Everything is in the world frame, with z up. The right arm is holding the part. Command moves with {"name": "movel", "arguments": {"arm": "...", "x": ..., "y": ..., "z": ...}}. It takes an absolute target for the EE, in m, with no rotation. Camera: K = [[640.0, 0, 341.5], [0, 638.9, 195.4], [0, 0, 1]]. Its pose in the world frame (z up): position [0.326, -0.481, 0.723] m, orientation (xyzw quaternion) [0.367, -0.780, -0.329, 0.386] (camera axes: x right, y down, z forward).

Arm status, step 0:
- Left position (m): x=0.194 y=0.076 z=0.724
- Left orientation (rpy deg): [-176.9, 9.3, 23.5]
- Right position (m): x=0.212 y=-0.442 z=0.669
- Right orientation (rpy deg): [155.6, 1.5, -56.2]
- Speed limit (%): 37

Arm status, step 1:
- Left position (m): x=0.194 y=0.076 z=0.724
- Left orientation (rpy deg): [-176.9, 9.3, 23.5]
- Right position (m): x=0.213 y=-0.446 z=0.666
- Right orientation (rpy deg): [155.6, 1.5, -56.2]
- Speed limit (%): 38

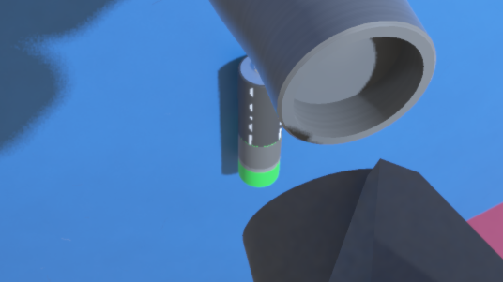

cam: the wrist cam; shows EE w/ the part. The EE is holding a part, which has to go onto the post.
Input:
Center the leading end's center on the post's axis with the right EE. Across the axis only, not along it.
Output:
{"name": "movel", "arguments": {"arm": "right", "x": 0.225, "y": -0.465, "z": 0.666}}
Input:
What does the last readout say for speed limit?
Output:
38%
